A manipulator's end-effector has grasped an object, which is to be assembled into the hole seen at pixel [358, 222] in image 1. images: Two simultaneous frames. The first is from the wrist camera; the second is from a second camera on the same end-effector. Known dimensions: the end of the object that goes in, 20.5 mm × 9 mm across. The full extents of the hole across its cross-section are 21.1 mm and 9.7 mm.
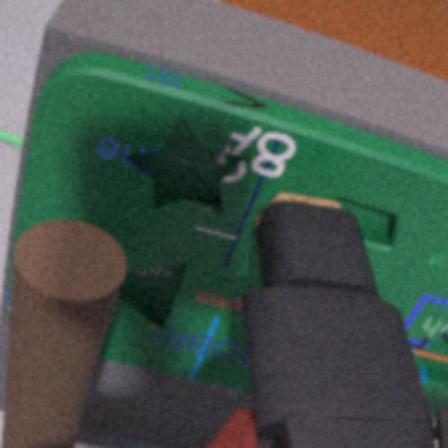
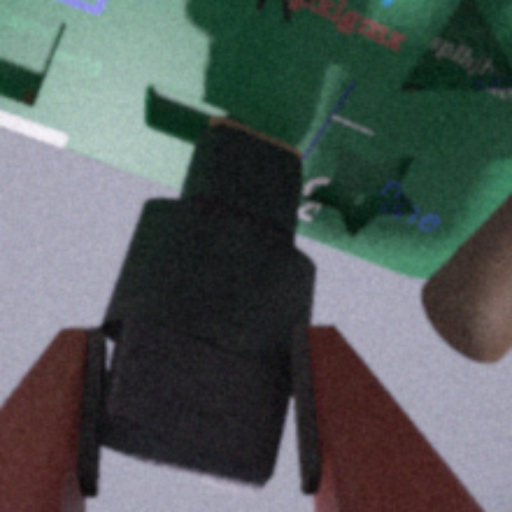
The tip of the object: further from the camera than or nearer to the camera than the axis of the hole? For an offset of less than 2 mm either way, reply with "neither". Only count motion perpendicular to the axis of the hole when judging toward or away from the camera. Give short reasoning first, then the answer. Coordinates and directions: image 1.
Image 1: tip at (303, 211), hole at (358, 222)
Image 2: tip at (250, 147), hole at (190, 120)
Let g be the gap along the axis, d the offset away from image 1's camera, and s the offset to the right in image 1
s ≈ -12.4 mm
In image 1 it looks -4.2 mm out along the axis: 0.62 g + 0.78 d + 0.04 s = -4.2
In image 2 it looks 4.1 mm out along the axis: 0.58 g - 0.81 d + 0.11 s = 4.1
Solving: g = 1.3 mm, d = -5.8 mm
=> Nearer
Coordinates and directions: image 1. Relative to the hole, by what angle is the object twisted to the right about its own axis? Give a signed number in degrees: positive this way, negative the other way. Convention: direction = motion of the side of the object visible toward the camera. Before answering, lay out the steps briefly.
Across its tip, its midline runs from (263, 205) to (342, 217)
Matched to the hole, that would run from (264, 203) to (341, 219)
So it's rolled about 4° to the left
=> -4
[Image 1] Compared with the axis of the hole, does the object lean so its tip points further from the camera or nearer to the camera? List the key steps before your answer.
Tip at (303, 211)
50 mm back along its center line: (341, 387)
If it were straight, that would be at (310, 381)
The difference has a component of 10.2 px further from the camera
At about 3.49 px/mm, that's 10.2 / 3.49 = 2.9 mm
Its back end leans asin(2.9 / 50) = 3° that way, so its tip points nearer to the camera
=> Nearer
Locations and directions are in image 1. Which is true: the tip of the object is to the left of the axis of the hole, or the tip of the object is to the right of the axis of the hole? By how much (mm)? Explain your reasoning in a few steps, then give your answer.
Tip at (303, 211), hole at (358, 222)
Gap along the axis ≈ 1.4 mm
Pushed straight in, it lands at (303, 207)
Its miss has a component of 53.7 px to the left
Scale that way ≈ 4.33 px/mm
Offset = 53.7 / 4.33 = 12.4 mm
=> Left, 12.4 mm
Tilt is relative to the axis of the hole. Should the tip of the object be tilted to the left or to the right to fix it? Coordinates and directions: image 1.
The tip should be tilted to the right.
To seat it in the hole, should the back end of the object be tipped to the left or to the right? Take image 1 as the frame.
left
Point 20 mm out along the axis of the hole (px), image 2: (183, 182)
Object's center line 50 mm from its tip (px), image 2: (214, 316)
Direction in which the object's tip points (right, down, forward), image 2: [0.18, -0.65, 0.74]
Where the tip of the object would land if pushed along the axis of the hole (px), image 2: (250, 143)
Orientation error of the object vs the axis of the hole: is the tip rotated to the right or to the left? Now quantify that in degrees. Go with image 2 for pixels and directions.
Right, 7 deg
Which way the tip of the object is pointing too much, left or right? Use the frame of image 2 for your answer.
It points too much to the right.
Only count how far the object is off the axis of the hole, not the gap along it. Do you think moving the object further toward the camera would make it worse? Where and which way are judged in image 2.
No
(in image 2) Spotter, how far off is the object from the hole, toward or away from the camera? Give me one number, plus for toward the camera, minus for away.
-4.9 mm
